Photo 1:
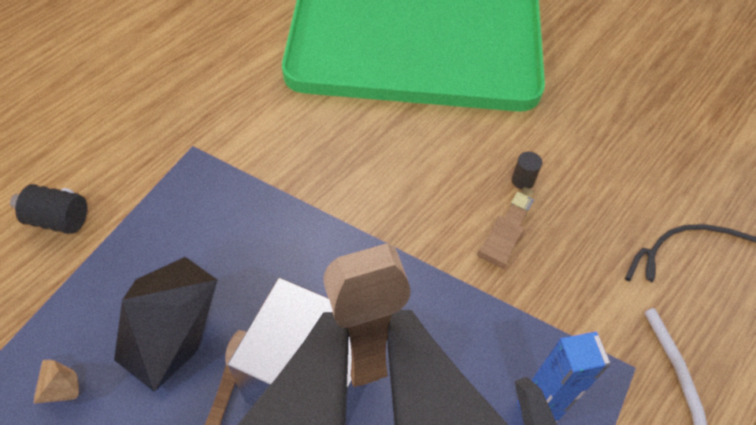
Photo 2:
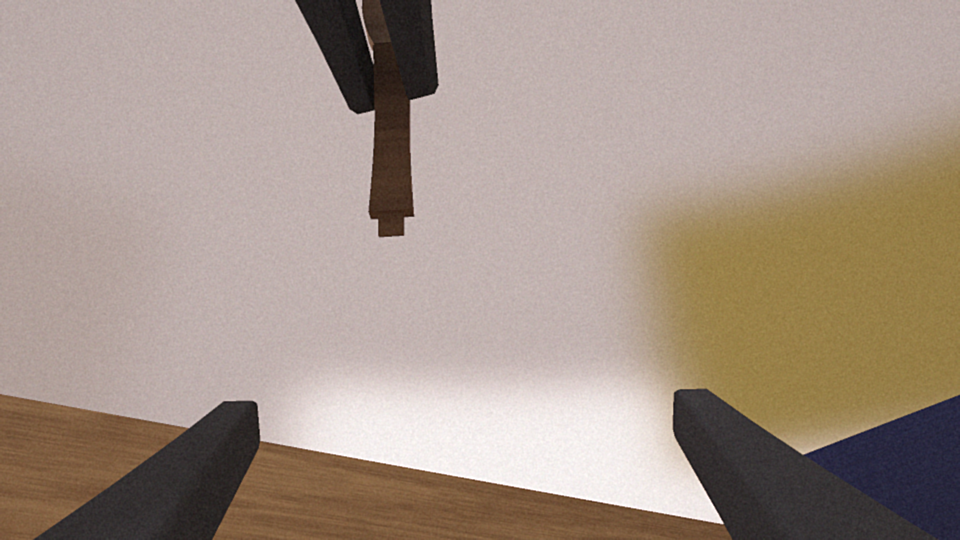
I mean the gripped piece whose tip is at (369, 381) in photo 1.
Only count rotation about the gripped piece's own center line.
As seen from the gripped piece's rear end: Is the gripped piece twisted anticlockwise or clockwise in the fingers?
anticlockwise
